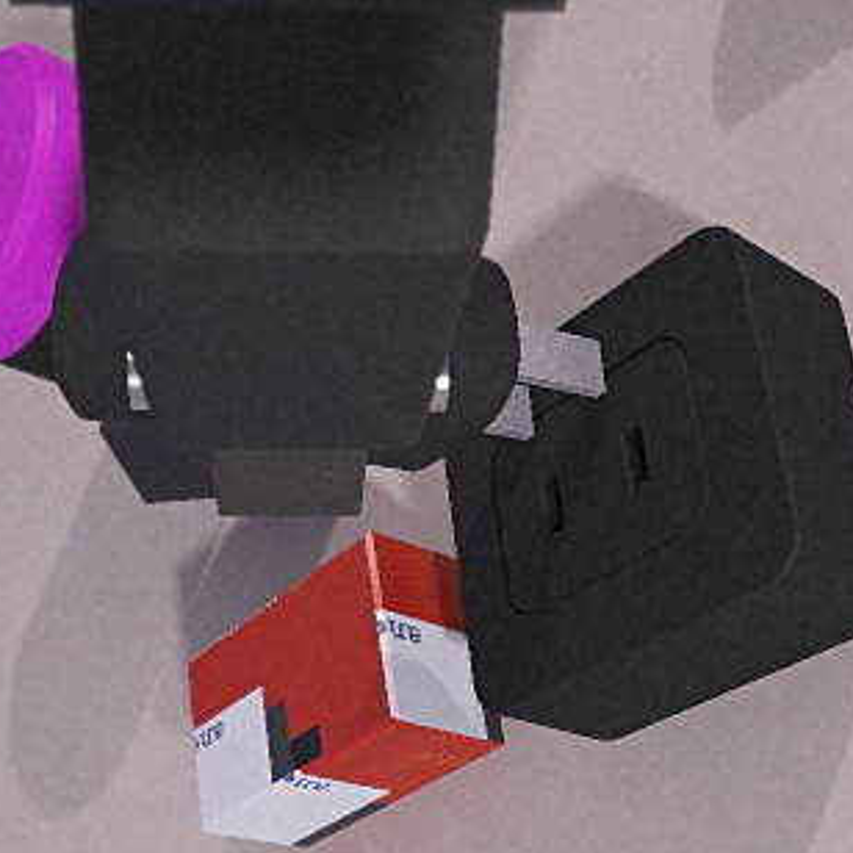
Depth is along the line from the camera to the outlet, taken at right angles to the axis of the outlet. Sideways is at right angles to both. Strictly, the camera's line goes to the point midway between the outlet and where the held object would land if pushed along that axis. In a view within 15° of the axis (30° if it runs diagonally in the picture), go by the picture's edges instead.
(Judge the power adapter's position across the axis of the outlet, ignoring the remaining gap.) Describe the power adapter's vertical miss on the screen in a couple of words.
Too far up

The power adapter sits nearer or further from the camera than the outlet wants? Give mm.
Further, 9 mm.

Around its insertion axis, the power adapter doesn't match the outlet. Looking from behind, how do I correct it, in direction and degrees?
Counter-clockwise by 7°

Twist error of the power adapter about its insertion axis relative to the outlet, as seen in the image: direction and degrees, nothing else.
clockwise 7°

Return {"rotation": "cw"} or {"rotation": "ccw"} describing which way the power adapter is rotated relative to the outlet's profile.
{"rotation": "cw"}

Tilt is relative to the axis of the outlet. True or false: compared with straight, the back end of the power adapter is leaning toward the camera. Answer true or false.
false

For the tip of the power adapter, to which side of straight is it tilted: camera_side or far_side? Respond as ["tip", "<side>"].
["tip", "camera_side"]

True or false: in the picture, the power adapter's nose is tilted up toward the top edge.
True

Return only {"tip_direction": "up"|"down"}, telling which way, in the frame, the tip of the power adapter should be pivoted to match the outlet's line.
{"tip_direction": "down"}

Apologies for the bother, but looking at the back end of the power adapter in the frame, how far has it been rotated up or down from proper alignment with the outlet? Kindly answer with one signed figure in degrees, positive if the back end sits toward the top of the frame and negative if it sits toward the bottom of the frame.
-9°
